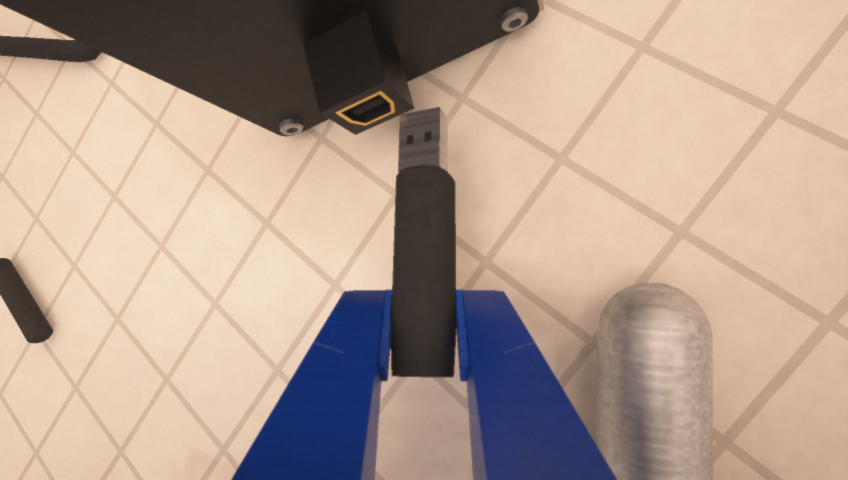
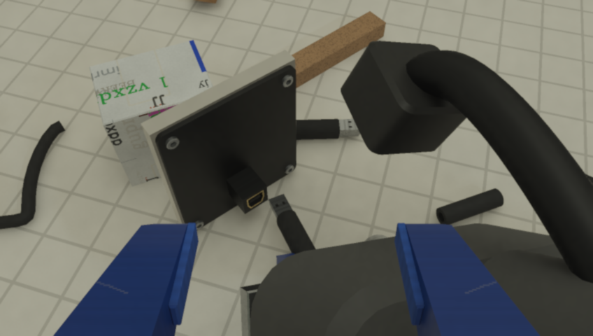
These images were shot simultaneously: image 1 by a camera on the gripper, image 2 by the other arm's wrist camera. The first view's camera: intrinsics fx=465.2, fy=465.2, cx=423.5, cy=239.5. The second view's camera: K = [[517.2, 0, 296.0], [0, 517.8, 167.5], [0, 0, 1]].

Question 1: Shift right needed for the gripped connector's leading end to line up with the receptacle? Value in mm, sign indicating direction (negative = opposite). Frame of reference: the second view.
-7.6

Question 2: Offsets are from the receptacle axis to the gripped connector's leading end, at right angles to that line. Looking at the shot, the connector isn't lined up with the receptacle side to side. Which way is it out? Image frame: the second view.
Right

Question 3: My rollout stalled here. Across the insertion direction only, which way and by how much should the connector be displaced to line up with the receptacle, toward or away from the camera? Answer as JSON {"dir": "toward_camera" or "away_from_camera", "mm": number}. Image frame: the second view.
{"dir": "toward_camera", "mm": 6.8}

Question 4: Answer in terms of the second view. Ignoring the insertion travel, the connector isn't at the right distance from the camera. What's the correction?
Bring it closer to the camera.

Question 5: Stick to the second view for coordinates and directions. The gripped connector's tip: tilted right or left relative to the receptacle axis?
right

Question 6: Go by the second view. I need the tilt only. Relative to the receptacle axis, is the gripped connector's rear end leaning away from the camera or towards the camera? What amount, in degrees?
towards, 13 degrees
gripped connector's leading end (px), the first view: (426, 119)
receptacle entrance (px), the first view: (369, 110)
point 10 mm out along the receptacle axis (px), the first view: (382, 158)
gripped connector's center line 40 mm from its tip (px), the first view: (423, 332)
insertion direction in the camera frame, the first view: [-0.26, -0.94, 0.20]
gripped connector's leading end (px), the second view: (276, 200)
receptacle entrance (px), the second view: (255, 200)
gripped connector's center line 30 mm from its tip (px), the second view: (300, 246)
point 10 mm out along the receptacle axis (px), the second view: (267, 214)
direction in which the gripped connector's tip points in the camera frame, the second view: [-0.39, -0.64, 0.66]
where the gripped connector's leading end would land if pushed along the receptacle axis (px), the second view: (271, 194)
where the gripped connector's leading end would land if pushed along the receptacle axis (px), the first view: (420, 99)

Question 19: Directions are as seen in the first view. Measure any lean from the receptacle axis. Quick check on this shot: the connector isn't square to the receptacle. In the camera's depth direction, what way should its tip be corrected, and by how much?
Toward the camera, 5°

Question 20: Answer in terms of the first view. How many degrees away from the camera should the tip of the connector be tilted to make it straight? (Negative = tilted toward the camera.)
-5°
